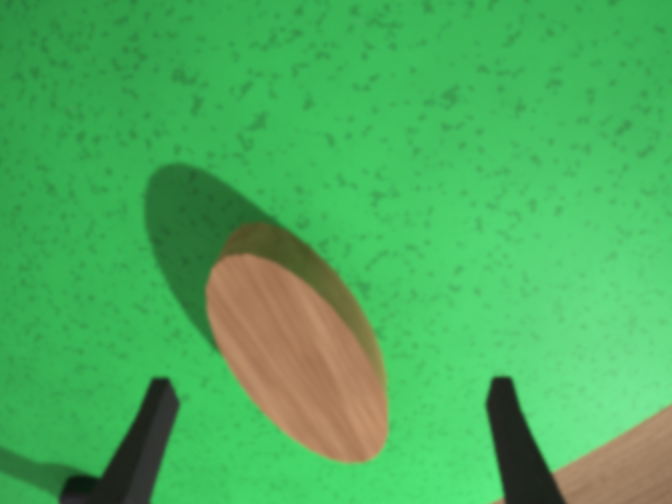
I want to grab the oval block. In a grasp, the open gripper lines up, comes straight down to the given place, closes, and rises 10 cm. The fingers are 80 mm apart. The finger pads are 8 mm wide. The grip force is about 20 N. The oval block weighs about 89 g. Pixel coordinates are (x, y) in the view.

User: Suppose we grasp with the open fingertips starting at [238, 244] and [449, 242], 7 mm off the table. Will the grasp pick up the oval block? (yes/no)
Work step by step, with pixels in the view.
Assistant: Way in: a finger hits the oval block at [216, 279].
Answer: no
